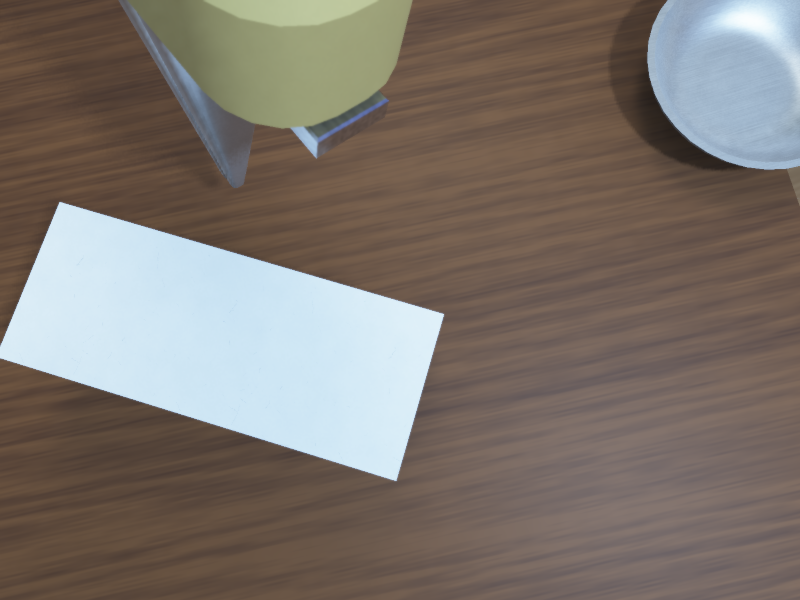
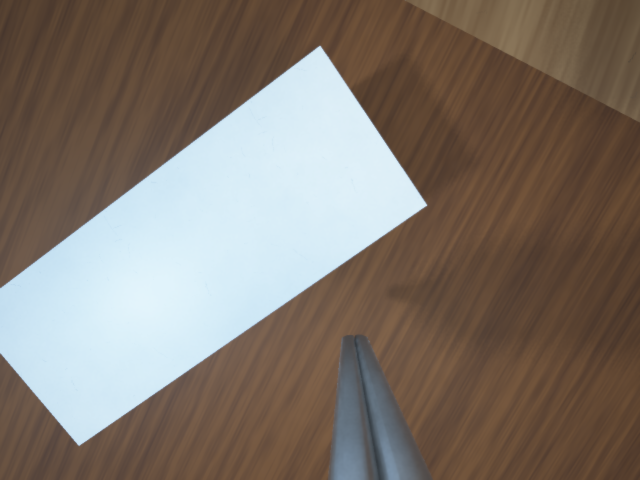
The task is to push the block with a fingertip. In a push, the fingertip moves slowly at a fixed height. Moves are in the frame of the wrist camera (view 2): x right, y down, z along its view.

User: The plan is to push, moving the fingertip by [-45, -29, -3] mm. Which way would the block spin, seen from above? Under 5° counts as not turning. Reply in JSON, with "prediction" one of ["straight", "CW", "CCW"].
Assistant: {"prediction": "straight"}
